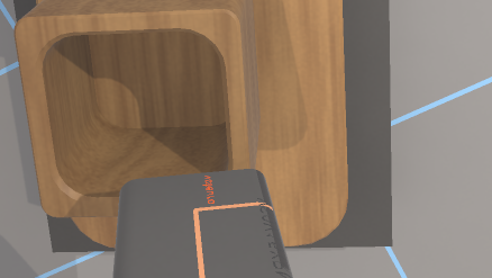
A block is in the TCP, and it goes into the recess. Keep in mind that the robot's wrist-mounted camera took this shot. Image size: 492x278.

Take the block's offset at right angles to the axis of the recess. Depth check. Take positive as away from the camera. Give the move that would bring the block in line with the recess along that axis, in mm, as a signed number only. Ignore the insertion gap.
-8.1
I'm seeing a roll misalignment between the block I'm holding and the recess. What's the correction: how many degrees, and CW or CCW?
3° CCW
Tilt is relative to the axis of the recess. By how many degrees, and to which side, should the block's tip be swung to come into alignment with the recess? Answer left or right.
12 degrees, right
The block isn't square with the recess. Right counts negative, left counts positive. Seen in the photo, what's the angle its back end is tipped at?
-12°
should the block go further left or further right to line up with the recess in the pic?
further left
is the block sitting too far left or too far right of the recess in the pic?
too far right
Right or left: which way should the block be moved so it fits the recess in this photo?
left
